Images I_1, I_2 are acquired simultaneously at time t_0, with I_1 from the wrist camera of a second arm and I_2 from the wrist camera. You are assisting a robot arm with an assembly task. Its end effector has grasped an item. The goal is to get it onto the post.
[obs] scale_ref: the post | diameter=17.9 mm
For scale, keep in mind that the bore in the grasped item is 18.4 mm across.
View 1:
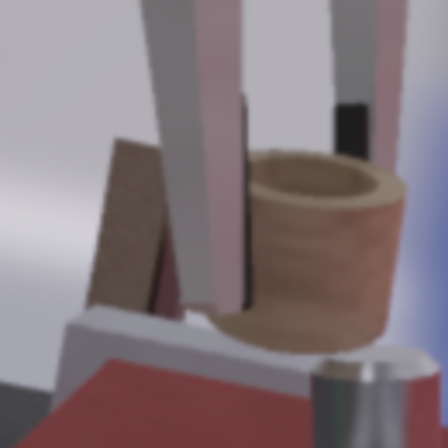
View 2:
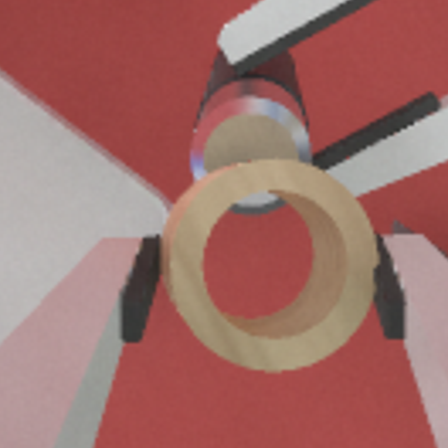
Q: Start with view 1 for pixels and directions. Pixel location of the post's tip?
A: (375, 353)

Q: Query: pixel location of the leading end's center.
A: (295, 315)

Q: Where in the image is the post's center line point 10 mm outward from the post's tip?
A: (374, 280)

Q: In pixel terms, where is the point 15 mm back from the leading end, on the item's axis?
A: (306, 214)

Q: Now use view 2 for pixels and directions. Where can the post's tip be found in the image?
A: (250, 159)

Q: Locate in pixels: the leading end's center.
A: (251, 254)

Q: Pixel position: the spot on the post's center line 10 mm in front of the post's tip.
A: (250, 176)

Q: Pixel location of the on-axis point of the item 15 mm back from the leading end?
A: (268, 261)

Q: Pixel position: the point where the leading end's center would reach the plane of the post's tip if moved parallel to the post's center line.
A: (251, 244)

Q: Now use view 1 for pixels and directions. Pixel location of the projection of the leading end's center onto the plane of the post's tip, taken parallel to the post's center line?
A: (296, 346)

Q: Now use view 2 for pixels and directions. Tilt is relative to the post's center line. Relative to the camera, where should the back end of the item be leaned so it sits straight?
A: Away from the camera

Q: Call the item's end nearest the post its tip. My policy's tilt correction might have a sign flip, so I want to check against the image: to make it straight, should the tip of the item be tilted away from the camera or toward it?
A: The tip should be tilted toward the camera.

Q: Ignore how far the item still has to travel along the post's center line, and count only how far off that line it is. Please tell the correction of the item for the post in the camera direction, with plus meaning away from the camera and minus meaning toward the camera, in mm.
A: -12.9 mm

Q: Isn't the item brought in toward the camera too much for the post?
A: No

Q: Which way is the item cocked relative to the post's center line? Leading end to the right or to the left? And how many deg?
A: Left, 9 degrees

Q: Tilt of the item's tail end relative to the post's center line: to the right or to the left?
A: Right
